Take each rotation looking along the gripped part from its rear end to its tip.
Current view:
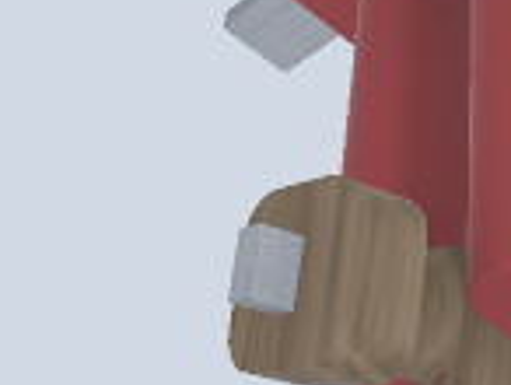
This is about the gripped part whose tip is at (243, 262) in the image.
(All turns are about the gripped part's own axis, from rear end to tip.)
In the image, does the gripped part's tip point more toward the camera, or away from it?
toward

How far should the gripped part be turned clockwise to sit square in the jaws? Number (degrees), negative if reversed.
18
